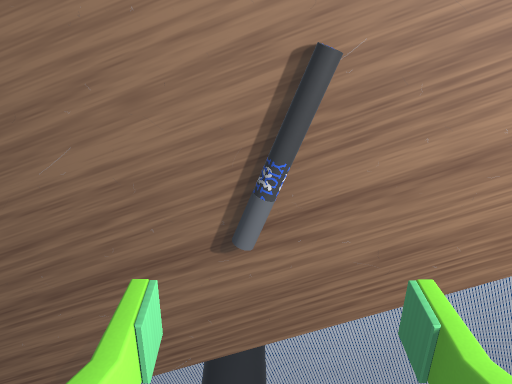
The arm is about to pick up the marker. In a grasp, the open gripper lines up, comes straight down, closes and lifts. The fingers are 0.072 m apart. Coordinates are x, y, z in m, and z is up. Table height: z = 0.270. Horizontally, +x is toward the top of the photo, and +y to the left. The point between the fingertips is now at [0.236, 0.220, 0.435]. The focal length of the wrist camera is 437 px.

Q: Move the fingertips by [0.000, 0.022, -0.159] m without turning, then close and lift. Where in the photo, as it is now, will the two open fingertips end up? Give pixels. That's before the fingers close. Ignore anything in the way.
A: [171, 137] and [286, 138]

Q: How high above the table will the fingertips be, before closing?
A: 0.006 m

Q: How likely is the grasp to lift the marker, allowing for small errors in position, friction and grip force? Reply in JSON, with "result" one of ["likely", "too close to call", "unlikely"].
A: {"result": "unlikely"}

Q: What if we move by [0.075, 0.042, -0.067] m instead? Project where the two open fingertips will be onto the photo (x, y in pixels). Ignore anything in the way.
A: [59, 18] and [259, 21]

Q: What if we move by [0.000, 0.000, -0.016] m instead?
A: [169, 274] and [387, 275]

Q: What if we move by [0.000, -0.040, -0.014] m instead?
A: [291, 278] and [511, 278]

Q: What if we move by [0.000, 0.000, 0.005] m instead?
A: [157, 319] and [408, 319]

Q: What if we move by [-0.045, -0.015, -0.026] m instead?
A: [221, 353] and [403, 353]

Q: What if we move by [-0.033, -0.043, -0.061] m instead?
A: [285, 273] and [442, 274]
